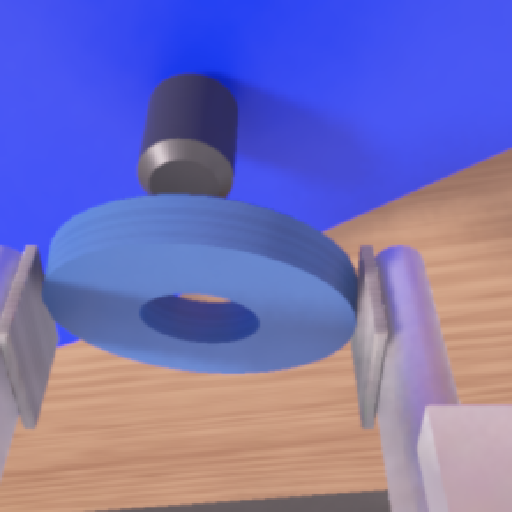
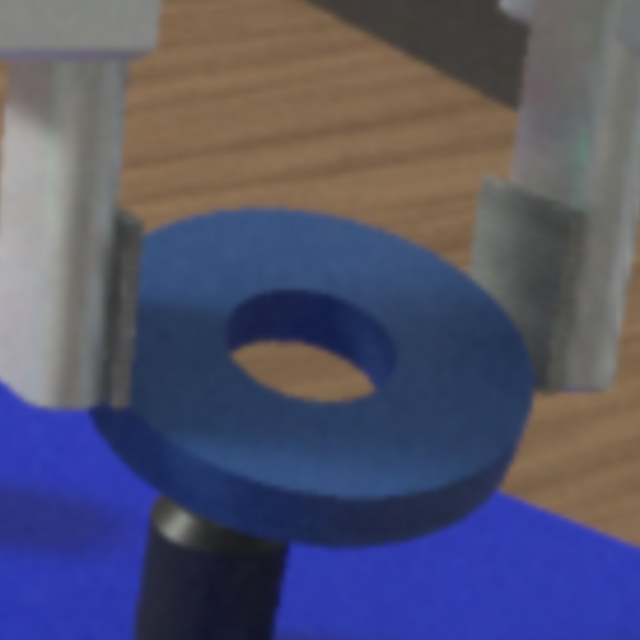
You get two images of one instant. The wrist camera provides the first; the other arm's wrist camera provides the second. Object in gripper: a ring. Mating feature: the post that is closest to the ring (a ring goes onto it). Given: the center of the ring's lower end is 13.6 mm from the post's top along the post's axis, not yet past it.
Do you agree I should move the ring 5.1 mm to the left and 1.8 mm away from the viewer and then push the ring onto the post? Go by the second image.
No. Tilt the ring's tail end 4° to the left and 13° away from the viewer, pivoting on its leading end. Then make that move, and guide it straight on.
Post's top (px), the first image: (184, 186)
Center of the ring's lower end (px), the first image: (204, 276)
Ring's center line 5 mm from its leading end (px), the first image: (200, 309)
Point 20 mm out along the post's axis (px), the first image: (171, 293)
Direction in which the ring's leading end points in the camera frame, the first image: [0.07, -0.92, 0.38]
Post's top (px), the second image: (224, 501)
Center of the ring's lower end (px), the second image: (296, 396)
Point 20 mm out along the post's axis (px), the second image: (255, 321)
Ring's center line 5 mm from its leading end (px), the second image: (307, 357)
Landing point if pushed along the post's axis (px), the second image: (274, 518)
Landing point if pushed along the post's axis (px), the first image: (210, 206)

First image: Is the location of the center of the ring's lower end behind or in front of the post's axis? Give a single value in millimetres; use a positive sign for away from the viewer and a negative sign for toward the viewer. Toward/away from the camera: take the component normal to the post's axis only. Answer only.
3.4

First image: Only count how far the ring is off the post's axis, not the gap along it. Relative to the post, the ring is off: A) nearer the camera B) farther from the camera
B
